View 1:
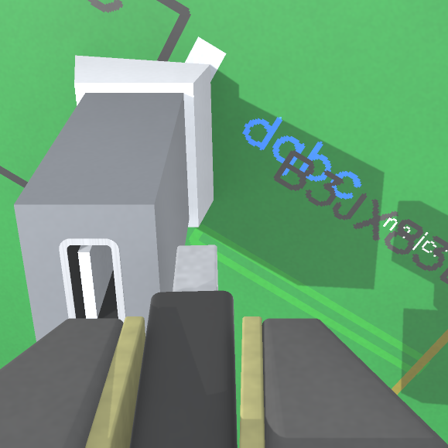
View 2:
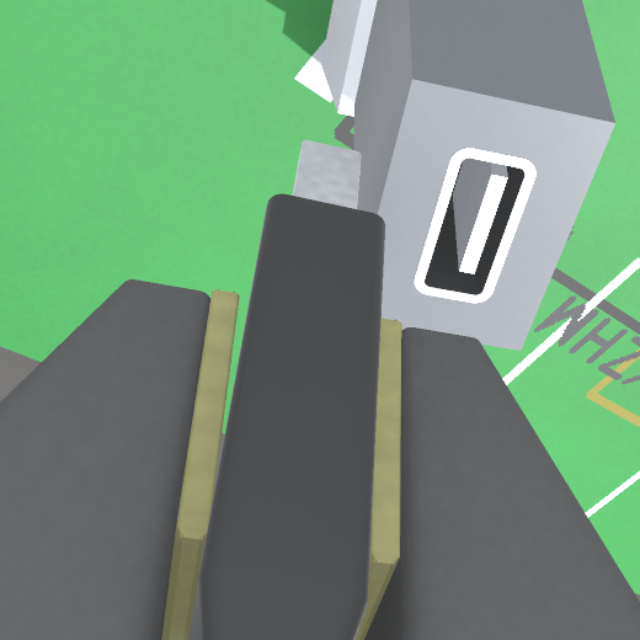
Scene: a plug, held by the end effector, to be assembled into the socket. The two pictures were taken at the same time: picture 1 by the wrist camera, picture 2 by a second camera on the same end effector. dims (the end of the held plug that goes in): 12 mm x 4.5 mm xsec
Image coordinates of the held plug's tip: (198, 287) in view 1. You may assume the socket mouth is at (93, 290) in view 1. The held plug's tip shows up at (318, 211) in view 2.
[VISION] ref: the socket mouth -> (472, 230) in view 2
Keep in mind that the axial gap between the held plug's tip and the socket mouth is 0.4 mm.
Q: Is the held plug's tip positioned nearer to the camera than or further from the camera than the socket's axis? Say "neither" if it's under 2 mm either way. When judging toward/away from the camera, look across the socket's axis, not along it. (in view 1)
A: nearer
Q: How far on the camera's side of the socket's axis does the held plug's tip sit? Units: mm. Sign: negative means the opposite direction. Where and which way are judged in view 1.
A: +3.8
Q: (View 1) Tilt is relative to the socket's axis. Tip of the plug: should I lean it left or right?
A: Right.
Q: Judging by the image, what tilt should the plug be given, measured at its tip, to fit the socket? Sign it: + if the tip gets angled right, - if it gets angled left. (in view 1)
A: 3°
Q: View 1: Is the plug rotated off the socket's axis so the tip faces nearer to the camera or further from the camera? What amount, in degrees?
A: 1° nearer
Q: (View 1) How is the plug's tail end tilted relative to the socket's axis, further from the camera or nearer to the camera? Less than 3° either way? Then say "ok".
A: ok
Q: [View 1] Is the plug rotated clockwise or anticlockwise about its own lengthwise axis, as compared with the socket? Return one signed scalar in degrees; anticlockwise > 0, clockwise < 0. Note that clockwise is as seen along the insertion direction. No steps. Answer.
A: 0
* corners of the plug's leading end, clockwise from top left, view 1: (177, 244), (216, 243), (219, 327), (181, 328)
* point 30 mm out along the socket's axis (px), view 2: (501, 516)
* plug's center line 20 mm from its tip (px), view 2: (297, 380)
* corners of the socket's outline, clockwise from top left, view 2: (463, 156), (526, 169), (481, 295), (422, 285)
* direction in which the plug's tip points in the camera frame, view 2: [0.01, -0.73, 0.69]
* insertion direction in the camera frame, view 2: [-0.03, -0.75, 0.67]
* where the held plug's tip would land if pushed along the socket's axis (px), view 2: (318, 208)
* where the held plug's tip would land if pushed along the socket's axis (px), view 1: (199, 285)
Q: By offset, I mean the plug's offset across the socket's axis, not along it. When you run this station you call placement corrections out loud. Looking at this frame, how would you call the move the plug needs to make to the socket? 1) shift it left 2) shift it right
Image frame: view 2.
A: 2
